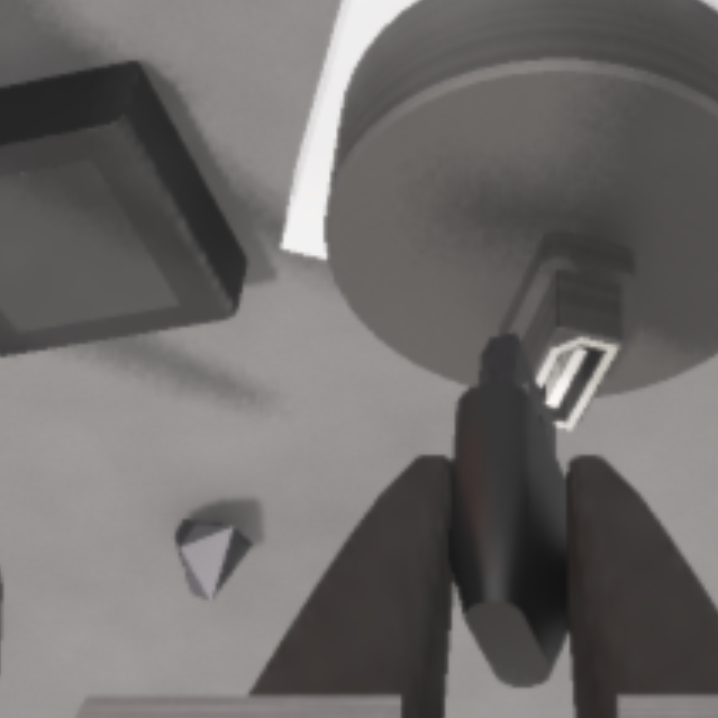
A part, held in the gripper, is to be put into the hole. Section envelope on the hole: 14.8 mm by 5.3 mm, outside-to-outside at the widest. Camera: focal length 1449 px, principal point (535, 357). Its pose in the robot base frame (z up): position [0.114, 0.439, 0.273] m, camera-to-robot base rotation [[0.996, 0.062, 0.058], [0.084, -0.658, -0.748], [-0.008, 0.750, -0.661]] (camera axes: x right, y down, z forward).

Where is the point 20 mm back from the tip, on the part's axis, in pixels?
(511, 530)
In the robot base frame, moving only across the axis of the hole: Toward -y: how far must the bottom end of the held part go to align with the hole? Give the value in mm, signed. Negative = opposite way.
20.2
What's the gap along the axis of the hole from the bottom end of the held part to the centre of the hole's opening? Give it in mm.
17.6 mm
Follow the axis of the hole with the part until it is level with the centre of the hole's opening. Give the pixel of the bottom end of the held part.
(518, 262)
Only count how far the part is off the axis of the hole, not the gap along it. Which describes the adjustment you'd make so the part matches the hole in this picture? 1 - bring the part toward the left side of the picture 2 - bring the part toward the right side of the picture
2
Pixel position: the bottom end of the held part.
(515, 382)
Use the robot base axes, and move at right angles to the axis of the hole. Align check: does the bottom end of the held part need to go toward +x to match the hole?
Yes
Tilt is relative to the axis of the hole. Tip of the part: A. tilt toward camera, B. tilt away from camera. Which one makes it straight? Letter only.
A
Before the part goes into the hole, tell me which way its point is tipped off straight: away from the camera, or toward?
Away
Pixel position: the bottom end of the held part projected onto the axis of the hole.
(567, 499)
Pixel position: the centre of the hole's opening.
(566, 383)
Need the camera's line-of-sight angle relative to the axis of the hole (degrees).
50
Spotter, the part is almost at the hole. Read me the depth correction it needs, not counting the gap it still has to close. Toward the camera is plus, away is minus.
-20.8 mm
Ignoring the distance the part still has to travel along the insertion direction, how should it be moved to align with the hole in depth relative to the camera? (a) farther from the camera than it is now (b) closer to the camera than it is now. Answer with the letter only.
a
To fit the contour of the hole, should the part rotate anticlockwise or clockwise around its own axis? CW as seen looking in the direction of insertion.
Clockwise
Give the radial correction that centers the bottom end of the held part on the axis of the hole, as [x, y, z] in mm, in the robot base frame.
[7.4, -20.2, 0.0]
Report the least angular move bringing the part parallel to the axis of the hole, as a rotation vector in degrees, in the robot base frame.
[5, 0, 0]
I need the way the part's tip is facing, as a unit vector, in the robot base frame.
[0.01, -0.09, -1.00]
